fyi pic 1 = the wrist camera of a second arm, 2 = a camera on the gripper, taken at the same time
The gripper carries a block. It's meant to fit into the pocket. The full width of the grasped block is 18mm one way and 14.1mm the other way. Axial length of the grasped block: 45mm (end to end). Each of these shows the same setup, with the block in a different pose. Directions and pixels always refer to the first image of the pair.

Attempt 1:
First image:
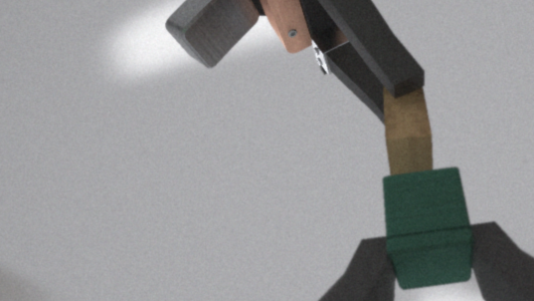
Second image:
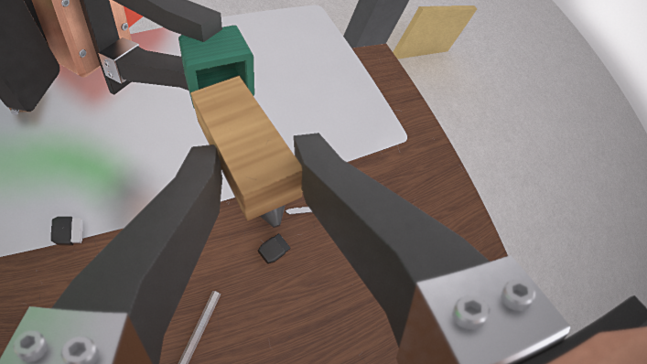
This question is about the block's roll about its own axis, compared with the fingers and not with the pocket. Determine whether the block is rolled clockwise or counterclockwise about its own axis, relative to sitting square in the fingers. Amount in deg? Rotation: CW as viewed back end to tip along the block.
0°
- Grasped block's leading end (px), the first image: (410, 159)
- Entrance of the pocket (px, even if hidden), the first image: (423, 197)
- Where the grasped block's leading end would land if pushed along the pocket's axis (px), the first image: (414, 190)

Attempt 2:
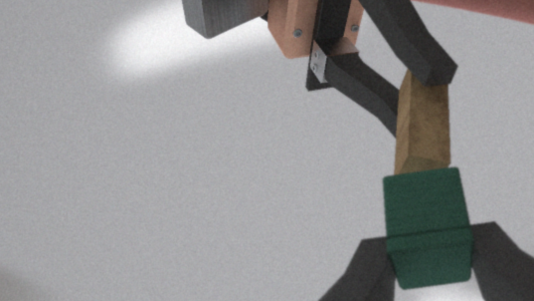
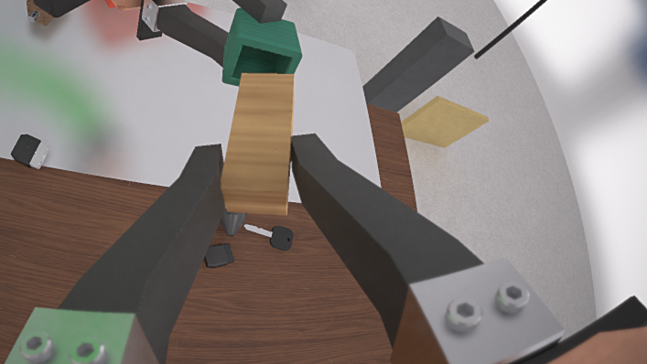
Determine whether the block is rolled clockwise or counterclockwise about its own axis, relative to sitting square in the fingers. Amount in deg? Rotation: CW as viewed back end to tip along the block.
Counterclockwise, 1°
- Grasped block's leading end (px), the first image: (420, 174)
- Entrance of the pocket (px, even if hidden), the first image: (423, 197)
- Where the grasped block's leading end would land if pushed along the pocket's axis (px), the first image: (424, 201)

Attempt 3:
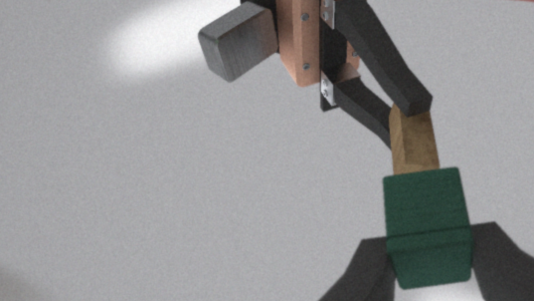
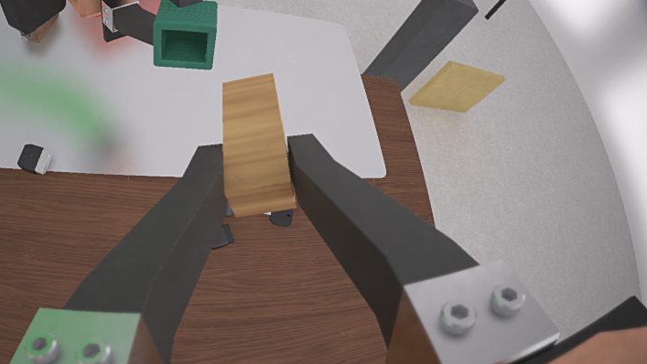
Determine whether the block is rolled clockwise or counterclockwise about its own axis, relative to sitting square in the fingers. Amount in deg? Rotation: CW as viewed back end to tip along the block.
Counterclockwise, 7°
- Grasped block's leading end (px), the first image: (416, 179)
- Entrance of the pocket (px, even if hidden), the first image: (423, 197)
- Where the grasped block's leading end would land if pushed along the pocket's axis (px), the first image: (424, 239)
